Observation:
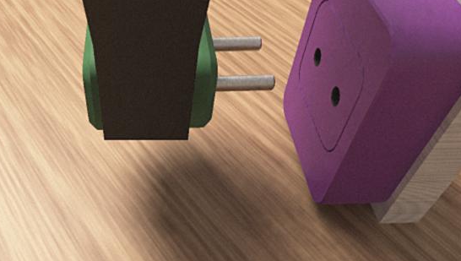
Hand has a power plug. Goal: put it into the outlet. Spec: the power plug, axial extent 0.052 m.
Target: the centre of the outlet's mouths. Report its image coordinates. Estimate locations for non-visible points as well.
[326, 75]
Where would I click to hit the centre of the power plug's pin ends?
[266, 62]
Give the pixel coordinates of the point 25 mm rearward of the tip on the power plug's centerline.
[182, 63]
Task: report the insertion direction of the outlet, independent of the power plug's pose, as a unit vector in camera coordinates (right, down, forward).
[1.00, -0.02, 0.01]
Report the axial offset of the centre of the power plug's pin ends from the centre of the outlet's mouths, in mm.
19
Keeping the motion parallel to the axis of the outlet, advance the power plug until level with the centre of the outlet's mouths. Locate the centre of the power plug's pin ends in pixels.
[329, 60]
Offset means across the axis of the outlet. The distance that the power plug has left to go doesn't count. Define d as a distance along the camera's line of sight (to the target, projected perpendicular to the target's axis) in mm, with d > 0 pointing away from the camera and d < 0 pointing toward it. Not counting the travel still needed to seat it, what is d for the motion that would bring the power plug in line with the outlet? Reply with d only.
2
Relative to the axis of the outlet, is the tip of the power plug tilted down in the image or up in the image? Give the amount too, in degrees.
0°
